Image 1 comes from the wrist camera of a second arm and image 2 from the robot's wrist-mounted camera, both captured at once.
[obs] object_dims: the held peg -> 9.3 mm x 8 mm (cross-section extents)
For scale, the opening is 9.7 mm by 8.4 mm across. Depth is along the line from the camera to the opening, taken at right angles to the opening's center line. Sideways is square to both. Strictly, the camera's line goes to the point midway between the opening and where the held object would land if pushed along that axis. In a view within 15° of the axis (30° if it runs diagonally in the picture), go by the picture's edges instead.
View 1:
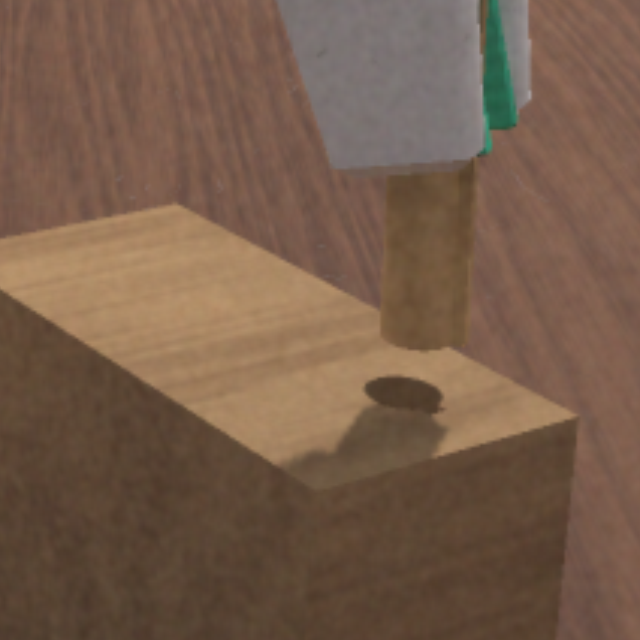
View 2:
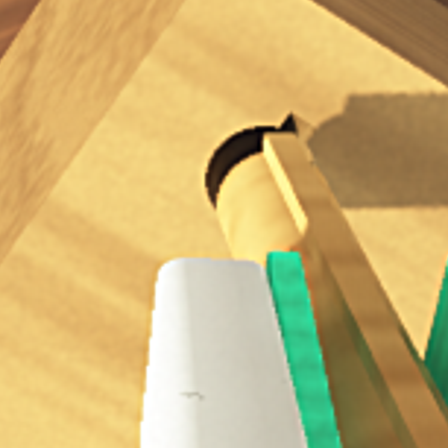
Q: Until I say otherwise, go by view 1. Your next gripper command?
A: Twist the held peg 31.1° clockwise, as seen from its rear end. Shift the held peg 1 mm left. Then push it straight in.
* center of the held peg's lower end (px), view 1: x=417, y=334
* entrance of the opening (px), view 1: x=403, y=392
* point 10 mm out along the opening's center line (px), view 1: x=410, y=305
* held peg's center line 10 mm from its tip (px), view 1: x=422, y=247
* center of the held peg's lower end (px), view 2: x=272, y=202
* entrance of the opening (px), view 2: x=260, y=177
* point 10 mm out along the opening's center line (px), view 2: x=283, y=233
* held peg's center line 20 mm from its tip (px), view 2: x=337, y=343
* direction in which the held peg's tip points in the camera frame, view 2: [-0.04, -0.40, 0.91]
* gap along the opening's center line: 7 mm
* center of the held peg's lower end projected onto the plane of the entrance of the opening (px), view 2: x=258, y=165
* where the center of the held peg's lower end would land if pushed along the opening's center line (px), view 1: x=412, y=393
